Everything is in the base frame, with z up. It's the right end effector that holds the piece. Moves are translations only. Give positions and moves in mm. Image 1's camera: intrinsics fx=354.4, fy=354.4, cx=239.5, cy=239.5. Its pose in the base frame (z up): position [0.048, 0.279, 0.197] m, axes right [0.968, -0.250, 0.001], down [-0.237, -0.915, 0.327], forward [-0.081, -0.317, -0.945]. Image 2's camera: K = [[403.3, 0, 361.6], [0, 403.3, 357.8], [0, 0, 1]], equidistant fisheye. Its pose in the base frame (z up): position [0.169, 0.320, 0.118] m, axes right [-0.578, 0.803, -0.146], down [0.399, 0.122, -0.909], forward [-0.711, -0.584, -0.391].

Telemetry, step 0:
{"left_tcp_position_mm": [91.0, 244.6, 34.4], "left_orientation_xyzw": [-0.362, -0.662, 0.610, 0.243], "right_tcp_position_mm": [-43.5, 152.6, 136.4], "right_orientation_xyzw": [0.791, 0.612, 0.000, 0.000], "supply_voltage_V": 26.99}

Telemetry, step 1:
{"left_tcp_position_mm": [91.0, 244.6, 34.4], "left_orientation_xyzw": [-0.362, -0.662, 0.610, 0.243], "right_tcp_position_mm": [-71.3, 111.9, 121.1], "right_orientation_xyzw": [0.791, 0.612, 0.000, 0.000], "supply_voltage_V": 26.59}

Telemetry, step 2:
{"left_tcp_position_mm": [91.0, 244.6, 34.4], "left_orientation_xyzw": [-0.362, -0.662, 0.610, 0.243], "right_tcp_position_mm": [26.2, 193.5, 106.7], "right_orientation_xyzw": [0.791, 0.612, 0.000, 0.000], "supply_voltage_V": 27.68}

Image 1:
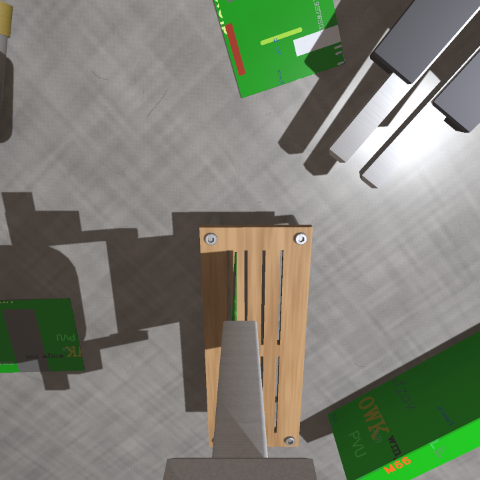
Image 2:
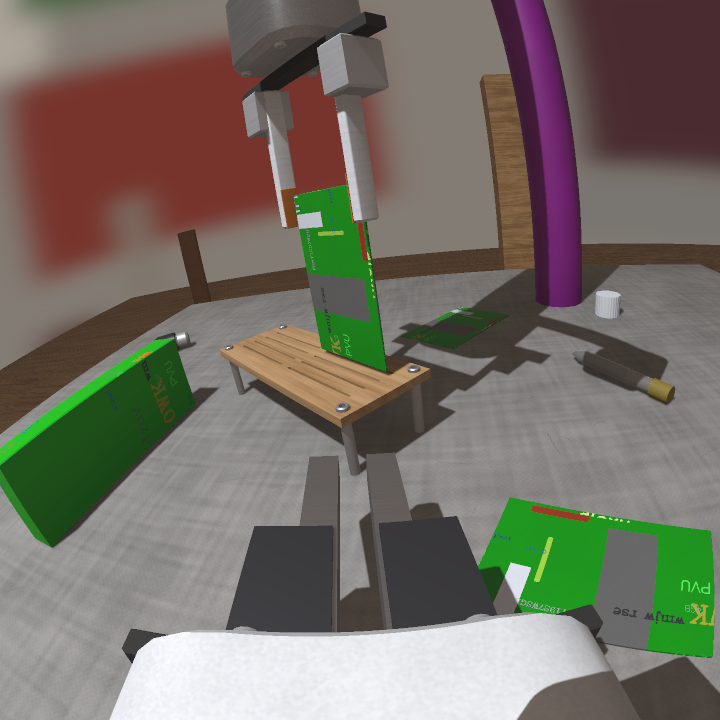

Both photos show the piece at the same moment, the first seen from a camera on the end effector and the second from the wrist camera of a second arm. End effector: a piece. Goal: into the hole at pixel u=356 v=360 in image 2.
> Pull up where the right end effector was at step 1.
[-71.3, 111.9, 121.1]
